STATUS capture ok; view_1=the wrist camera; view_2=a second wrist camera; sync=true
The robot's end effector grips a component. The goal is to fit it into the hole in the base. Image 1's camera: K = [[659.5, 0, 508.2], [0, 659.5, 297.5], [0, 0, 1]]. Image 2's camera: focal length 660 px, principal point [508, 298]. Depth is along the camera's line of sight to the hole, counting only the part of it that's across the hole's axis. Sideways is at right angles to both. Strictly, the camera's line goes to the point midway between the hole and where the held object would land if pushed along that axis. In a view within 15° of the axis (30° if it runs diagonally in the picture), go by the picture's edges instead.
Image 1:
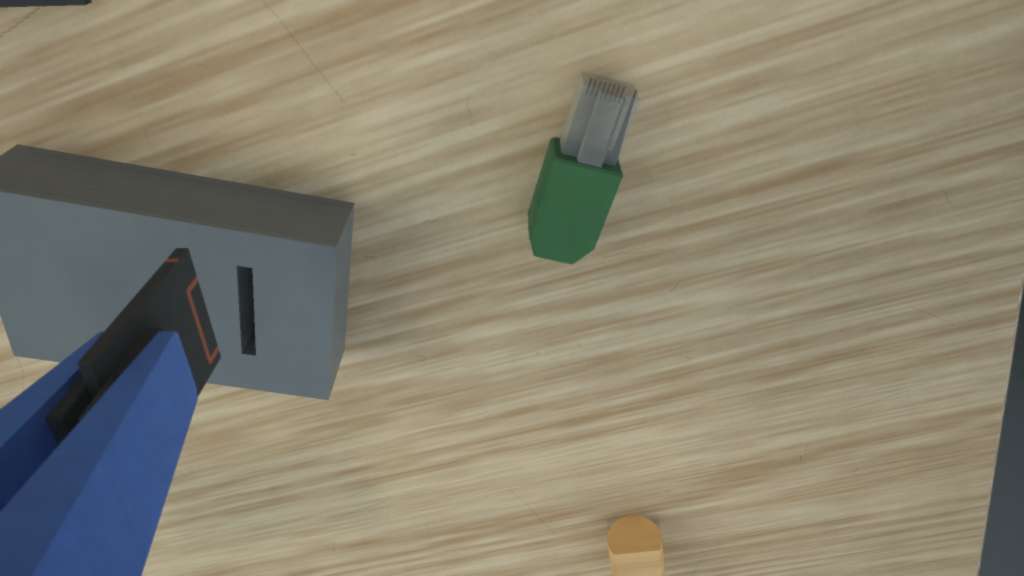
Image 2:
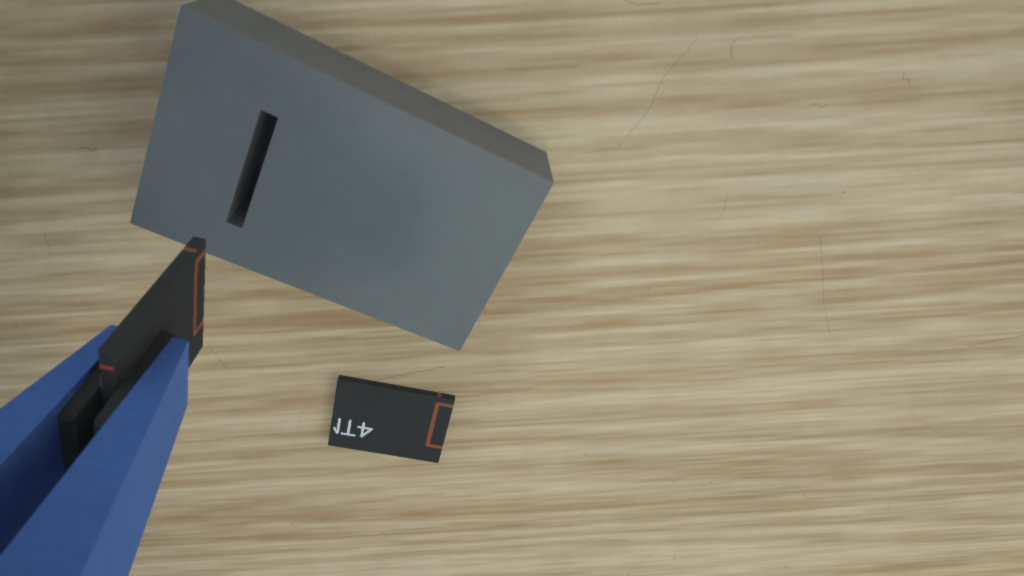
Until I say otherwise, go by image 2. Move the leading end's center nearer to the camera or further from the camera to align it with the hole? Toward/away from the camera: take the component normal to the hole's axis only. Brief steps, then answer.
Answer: Image 2: leading end at [198, 293], hole at [251, 171]
Image 1: leading end at [200, 304], hole at [246, 312]
Let g be the gap along the axis, d the offset away from image 2's camera, and s the offset to the right in image 2
s ≈ 6.5 mm
In image 2 it looks 22.9 mm out along the axis: 0.46 g + 0.89 d - 0.04 s = 22.9
In image 1 it looks 2.1 mm out along the axis: 0.68 g - 0.73 d + 0.06 s = 2.1
Solving: g = 19.6 mm, d = 15.9 mm
Answer: nearer
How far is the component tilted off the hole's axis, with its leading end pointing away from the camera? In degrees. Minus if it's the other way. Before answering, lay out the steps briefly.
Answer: Leading end at [198, 293]
10 mm back along its center line: [175, 325]
If it were straight, that would be at [176, 323]
The difference has a component of 2.5 px further from the camera
At about 4.78 px/mm, that's 2.5 / 4.78 = 0.5 mm
Its back end leans asin(0.5 / 10) = 3° that way, so its leading end points nearer to the camera
Answer: -3
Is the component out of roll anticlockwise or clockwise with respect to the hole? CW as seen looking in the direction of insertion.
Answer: anticlockwise
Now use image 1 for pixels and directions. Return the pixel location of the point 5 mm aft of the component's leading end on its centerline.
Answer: [189, 320]
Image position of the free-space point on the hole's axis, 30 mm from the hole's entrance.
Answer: [194, 411]
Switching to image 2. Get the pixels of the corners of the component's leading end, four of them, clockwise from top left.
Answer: [194, 235], [206, 238], [203, 345], [191, 343]
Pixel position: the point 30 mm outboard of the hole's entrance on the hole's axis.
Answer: [191, 237]
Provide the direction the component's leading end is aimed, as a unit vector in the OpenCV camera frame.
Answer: [0.00, -0.55, 0.84]
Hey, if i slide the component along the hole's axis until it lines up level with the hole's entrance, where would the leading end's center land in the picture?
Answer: [234, 246]
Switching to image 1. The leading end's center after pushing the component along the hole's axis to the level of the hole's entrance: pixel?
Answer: [236, 247]
